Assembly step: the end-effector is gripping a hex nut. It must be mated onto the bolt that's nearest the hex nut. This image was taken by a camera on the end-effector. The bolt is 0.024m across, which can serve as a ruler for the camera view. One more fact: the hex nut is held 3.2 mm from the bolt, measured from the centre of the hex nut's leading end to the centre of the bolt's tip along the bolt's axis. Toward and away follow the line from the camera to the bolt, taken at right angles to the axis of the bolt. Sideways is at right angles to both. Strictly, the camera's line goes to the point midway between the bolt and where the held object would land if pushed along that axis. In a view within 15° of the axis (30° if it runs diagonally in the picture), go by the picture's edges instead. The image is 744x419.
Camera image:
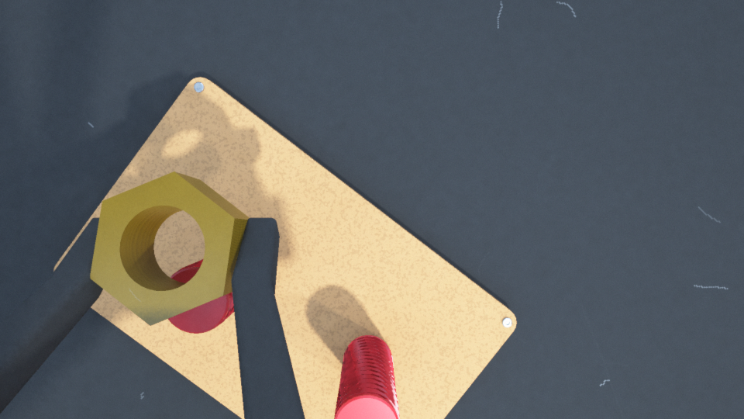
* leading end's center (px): [190, 246]
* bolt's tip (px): [194, 300]
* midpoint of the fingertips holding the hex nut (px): [187, 229]
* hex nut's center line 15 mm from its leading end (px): [170, 247]
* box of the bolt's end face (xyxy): [162, 269, 226, 332]
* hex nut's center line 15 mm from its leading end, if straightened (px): [170, 253]
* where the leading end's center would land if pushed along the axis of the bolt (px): [194, 244]

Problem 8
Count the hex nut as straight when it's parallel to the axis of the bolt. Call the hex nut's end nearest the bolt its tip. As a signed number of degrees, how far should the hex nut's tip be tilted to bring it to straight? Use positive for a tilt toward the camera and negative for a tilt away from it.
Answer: +3.0°

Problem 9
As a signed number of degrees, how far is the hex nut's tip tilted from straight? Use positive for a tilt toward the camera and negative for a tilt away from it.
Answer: -3.0°

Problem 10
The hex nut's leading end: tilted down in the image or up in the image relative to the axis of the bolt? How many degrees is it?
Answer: 5.8° down

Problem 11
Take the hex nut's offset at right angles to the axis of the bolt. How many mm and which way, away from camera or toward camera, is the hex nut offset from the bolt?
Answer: 9.0 mm toward the camera.
